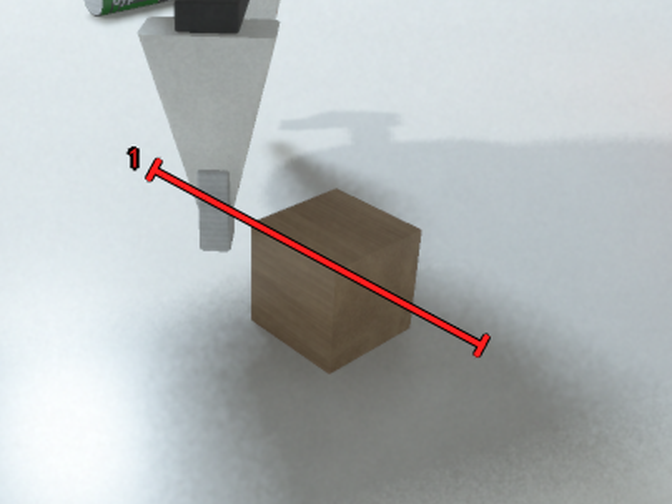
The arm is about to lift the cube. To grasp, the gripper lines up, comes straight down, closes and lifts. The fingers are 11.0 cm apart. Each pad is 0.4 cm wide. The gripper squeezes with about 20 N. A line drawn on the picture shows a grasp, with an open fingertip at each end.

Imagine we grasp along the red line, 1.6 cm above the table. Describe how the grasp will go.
It's held firmly, and lifts cleanly.
